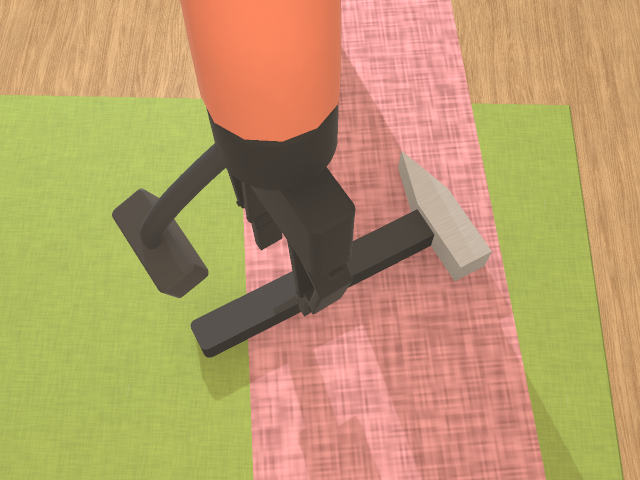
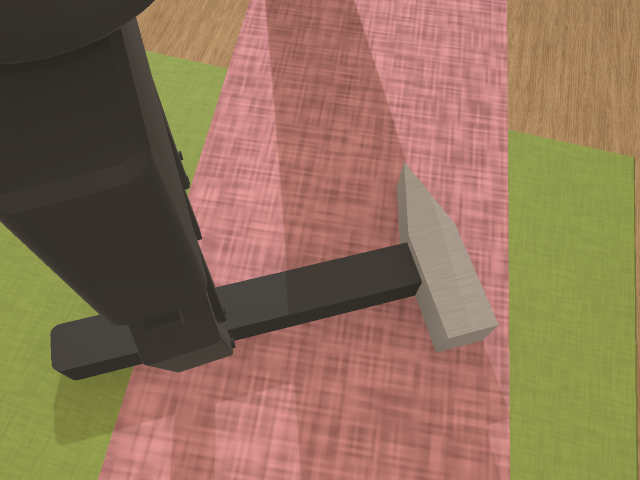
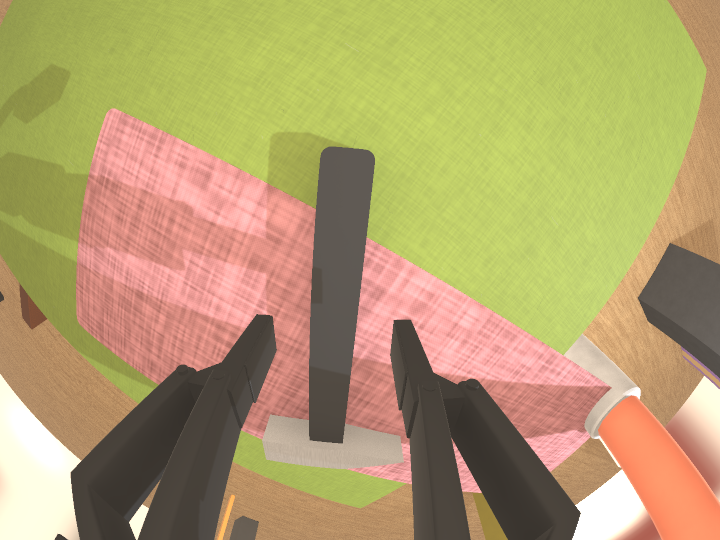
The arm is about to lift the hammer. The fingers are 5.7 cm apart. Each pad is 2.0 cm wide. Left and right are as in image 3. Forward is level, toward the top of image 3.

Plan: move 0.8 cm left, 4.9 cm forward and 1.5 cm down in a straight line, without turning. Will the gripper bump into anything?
No.
